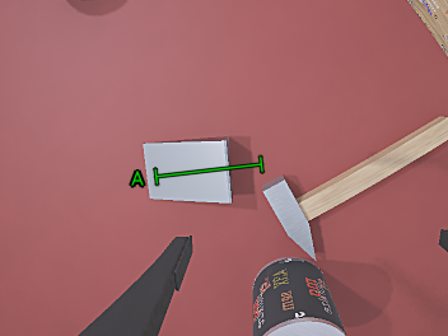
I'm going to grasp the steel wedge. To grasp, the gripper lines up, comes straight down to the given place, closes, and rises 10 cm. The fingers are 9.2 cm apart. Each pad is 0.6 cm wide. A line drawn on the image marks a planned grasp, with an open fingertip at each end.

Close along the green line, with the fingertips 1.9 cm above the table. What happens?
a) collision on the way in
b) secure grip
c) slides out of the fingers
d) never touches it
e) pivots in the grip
c
